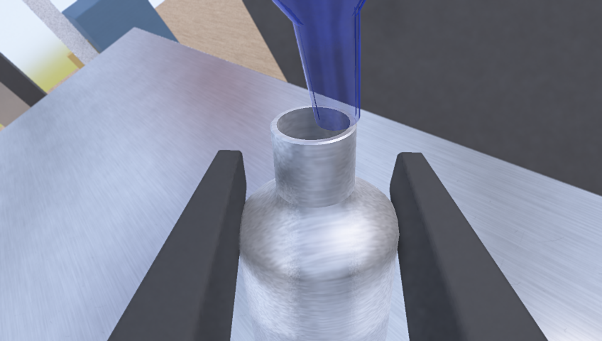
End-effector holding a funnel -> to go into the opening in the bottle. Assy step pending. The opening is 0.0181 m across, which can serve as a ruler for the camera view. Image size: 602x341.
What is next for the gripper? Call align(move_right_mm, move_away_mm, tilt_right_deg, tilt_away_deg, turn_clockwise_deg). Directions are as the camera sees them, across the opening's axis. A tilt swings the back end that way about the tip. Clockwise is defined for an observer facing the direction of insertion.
align(-5.9, 1.8, 6, 10, 0)
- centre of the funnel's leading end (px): (337,116)
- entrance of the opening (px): (313,122)
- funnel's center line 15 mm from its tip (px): (330,58)
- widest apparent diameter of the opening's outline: 74 px
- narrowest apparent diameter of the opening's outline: 33 px
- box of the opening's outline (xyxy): [276, 107, 350, 139]
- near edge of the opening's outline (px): (312,139)
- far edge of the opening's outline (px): (313,107)
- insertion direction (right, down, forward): [0.05, 0.84, 0.55]
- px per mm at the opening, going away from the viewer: 1.8
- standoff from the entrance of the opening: 2 mm
